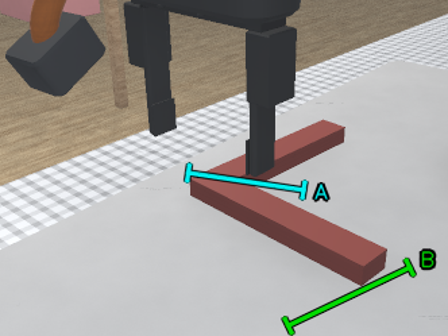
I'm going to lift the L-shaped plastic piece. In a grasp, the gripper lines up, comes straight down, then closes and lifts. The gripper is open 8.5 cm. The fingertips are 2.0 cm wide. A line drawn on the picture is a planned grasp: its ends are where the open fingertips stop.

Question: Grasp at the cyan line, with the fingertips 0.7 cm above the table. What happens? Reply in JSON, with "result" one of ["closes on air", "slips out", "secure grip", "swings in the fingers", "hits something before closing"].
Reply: {"result": "secure grip"}
